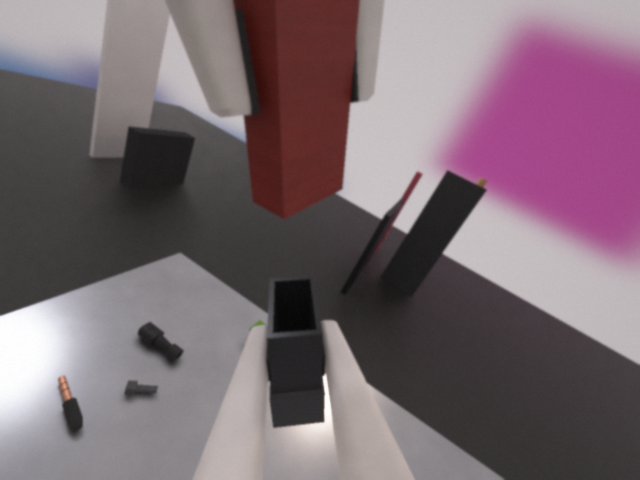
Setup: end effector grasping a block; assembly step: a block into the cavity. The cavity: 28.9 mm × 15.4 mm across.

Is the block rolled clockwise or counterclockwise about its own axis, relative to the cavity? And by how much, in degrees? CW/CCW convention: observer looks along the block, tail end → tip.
Clockwise, 48°
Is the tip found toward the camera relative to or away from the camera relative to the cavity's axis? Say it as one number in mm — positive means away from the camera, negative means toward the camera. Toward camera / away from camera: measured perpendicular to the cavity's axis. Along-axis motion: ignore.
6
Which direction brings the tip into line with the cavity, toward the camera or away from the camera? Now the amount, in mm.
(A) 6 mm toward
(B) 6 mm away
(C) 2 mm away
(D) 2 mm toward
A
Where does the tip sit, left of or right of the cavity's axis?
Right
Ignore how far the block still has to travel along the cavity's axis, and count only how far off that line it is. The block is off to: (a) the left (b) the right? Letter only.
b
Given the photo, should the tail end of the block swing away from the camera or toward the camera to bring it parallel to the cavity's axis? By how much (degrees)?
Away, 5°
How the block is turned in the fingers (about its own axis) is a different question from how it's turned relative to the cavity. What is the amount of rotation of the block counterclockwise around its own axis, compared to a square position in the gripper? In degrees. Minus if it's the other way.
13
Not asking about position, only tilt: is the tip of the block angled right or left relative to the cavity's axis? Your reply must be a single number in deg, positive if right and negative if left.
-1
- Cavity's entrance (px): (293,303)
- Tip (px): (299,196)
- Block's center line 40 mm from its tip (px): (299,57)
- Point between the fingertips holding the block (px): (300,108)
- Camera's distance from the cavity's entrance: 12.0 cm
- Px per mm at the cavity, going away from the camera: 1.8
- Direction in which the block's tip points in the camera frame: [-0.04, 0.81, 0.59]
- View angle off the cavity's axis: 47°
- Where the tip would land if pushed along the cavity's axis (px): (302,292)
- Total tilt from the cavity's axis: 6°
